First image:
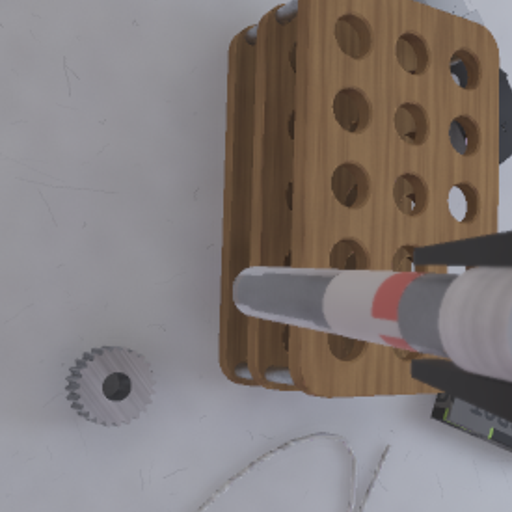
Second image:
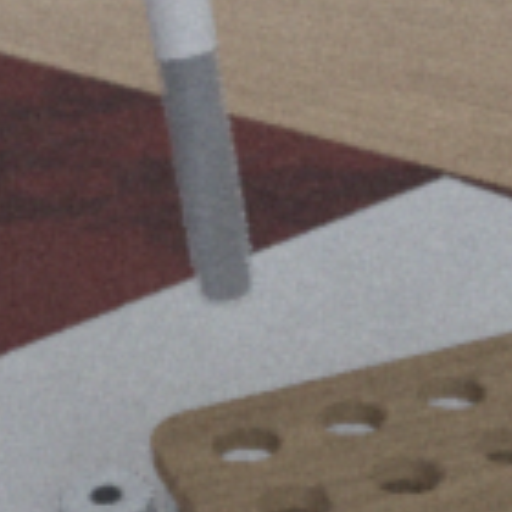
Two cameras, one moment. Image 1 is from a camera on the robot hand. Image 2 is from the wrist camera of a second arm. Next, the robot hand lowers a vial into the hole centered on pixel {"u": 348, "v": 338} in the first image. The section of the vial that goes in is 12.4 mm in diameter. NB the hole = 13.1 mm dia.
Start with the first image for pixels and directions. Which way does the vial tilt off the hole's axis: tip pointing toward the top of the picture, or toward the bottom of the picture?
Up
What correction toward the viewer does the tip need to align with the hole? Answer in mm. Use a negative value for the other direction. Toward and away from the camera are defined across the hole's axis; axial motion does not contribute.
-35.6
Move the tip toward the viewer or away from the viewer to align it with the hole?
Away
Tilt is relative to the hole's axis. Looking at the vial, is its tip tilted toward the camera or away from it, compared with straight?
away
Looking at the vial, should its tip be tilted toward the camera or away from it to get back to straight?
toward
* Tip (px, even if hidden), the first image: (255, 291)
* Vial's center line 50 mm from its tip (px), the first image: (347, 302)
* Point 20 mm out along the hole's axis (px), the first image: (390, 339)
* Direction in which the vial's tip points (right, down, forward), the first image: [-0.48, -0.03, 0.87]
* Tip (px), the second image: (228, 296)
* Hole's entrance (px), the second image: (245, 440)
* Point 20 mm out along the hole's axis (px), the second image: (241, 349)
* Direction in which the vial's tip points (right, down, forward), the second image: [0.18, 0.89, 0.42]
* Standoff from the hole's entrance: 12.2 mm
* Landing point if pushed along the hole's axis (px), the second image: (230, 346)
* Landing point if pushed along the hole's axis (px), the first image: (233, 292)
